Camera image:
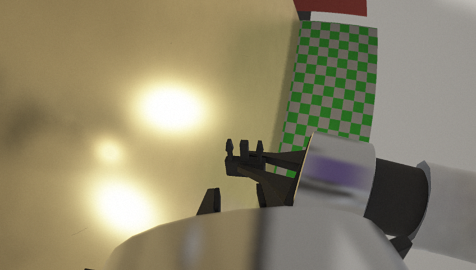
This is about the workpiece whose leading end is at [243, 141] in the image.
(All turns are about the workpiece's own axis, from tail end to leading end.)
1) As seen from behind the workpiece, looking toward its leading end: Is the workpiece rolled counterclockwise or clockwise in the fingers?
clockwise
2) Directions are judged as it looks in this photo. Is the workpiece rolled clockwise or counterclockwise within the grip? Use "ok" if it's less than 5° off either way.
counterclockwise
